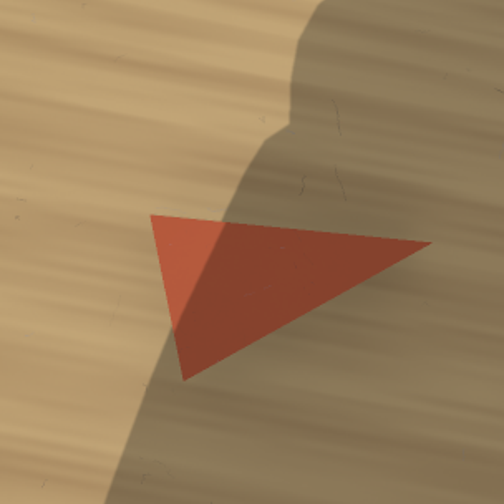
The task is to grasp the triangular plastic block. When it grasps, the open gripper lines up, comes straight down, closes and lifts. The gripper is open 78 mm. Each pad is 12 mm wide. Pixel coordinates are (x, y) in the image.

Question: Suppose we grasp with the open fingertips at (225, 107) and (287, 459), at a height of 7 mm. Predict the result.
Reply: It's held firmly, and lifts cleanly.
